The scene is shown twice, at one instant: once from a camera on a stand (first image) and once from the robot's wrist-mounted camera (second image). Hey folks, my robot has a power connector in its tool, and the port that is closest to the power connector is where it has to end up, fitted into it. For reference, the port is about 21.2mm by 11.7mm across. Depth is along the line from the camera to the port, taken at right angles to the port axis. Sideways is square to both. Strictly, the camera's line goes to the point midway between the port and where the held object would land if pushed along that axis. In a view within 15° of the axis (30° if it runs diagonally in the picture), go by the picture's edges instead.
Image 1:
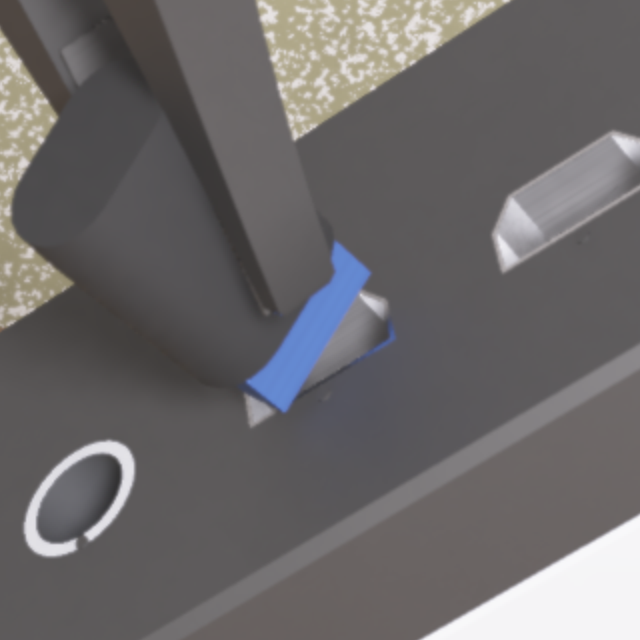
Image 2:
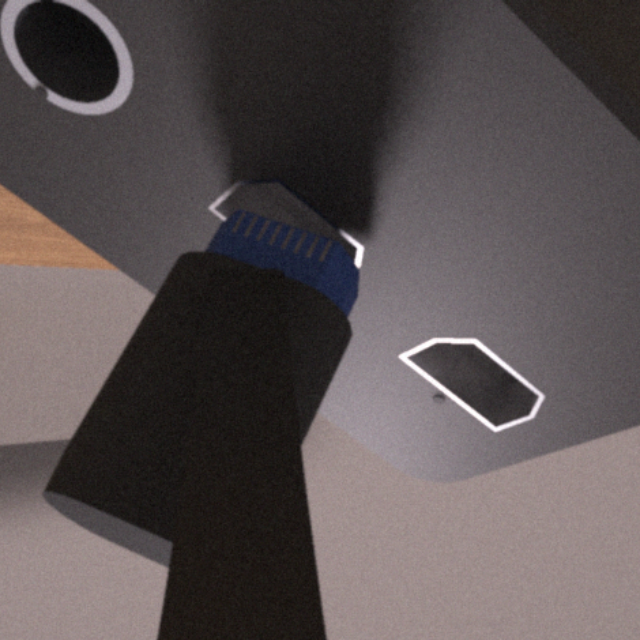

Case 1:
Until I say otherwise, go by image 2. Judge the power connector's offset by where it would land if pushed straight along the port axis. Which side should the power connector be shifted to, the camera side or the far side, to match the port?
The far side, 1 mm.
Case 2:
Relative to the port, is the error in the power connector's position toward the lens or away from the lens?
Toward the lens
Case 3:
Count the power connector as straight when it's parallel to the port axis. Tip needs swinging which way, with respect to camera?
Away from the camera.
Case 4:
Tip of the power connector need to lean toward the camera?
No
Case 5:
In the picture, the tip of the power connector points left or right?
right
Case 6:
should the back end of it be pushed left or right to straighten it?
right
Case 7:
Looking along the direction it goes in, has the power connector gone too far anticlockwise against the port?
Yes
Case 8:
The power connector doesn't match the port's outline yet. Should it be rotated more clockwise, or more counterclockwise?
It should be rotated more clockwise.
